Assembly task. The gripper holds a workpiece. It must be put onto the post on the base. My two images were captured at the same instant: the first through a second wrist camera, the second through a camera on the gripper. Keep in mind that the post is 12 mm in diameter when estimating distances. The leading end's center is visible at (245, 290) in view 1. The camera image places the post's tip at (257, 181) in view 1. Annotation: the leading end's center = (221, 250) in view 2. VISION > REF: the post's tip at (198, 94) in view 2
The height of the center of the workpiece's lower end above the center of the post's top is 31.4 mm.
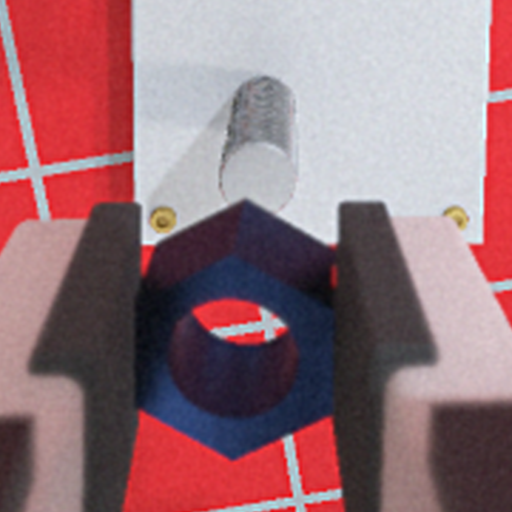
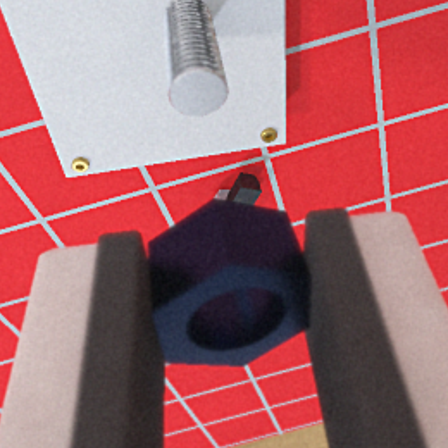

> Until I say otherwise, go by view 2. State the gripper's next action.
Swing the workpiece's back end 4° left and 3° to the far side, pivoting on its leading end. Move the workpiece 3 mm to the near side. Then guide it straight on.
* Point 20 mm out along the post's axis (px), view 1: (251, 258)
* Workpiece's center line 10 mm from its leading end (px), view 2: (236, 319)
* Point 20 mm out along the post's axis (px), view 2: (210, 173)
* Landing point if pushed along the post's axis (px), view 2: (200, 107)
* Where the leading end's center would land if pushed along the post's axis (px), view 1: (257, 160)
